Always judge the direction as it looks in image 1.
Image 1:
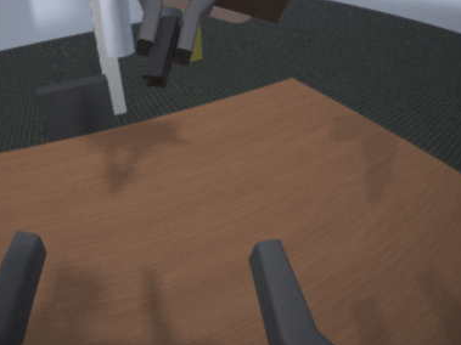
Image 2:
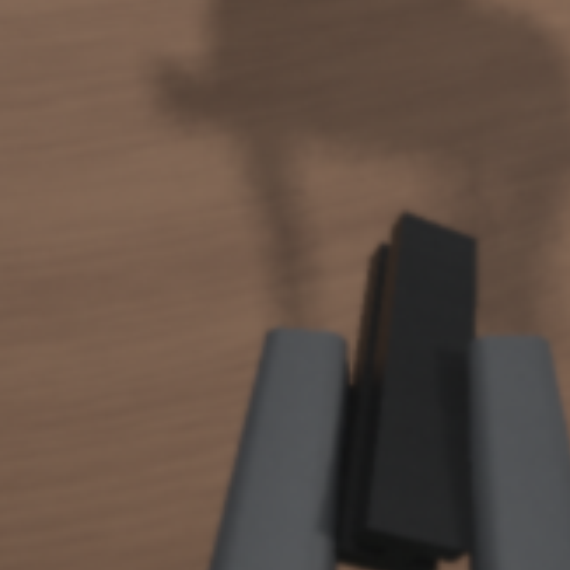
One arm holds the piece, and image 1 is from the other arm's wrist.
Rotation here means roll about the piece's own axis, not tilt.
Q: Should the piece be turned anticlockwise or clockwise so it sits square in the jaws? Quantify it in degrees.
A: clockwise, 25 degrees
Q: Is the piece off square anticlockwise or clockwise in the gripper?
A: anticlockwise
